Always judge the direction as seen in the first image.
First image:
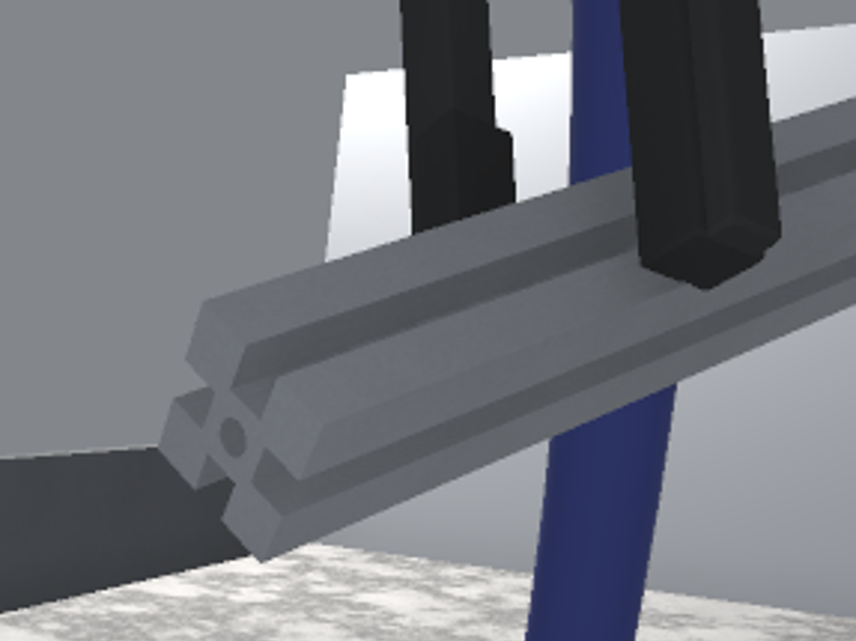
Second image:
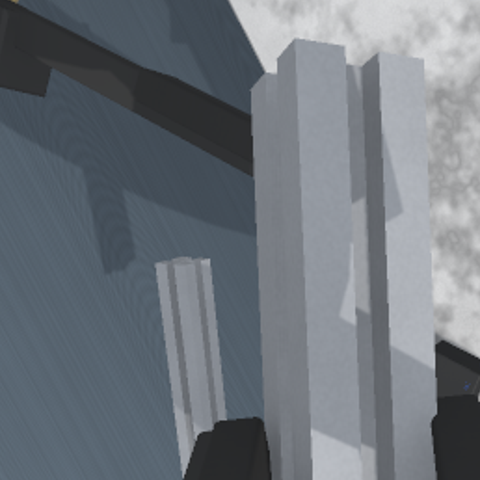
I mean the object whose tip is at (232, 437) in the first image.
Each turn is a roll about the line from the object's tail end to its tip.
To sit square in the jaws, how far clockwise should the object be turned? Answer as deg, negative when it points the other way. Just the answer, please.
28
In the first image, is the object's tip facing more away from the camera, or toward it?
Toward
